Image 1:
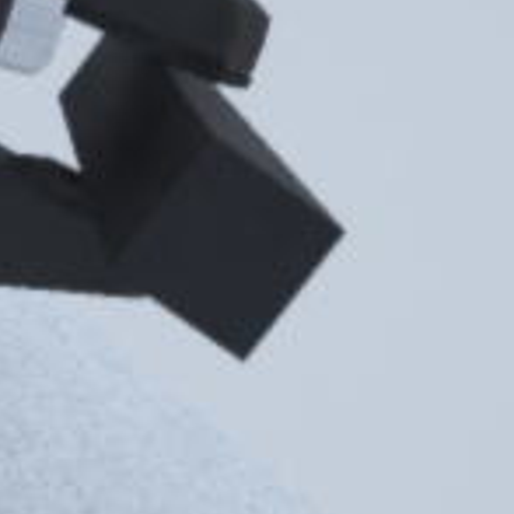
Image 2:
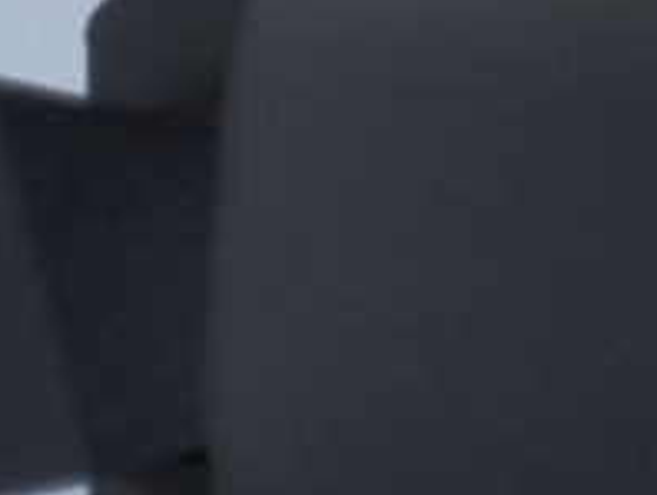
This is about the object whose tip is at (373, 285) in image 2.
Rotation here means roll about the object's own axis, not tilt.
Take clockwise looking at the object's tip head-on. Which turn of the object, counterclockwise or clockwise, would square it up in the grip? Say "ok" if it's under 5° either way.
Counterclockwise
